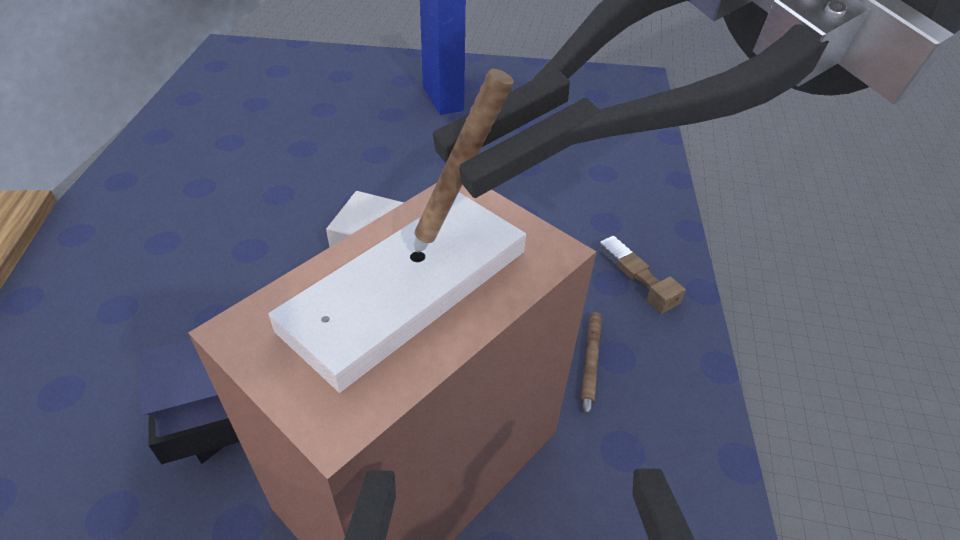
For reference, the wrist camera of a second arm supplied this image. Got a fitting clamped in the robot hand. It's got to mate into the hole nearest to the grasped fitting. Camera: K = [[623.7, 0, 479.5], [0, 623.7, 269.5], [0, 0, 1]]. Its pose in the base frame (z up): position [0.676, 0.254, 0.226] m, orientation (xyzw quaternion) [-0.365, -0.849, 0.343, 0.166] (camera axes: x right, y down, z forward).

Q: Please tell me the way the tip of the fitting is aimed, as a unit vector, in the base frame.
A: [0.28, -0.24, -0.93]

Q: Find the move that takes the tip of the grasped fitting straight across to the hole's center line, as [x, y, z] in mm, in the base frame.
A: [0.1, -0.1, 0.0]

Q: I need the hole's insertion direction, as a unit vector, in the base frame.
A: [0.00, 0.00, -1.00]

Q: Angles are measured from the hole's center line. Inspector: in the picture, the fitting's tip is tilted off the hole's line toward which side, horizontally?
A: Left

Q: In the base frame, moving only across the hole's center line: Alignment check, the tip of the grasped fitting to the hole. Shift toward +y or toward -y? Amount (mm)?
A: 0.1 mm -y
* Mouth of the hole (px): (417, 256)
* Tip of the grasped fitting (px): (417, 250)
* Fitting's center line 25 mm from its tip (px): (451, 180)
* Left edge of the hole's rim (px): (409, 257)
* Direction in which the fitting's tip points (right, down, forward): [-0.40, 0.67, 0.62]
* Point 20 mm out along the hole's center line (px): (414, 200)
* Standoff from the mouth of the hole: 2.5 mm
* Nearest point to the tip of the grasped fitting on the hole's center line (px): (417, 250)
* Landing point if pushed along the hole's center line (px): (418, 256)
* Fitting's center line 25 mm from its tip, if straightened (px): (413, 176)
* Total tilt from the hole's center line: 22°
